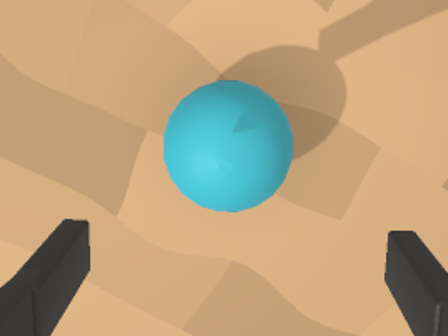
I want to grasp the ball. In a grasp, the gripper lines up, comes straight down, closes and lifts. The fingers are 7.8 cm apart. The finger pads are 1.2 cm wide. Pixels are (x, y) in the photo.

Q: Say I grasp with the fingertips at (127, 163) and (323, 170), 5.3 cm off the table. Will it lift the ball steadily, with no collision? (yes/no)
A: no
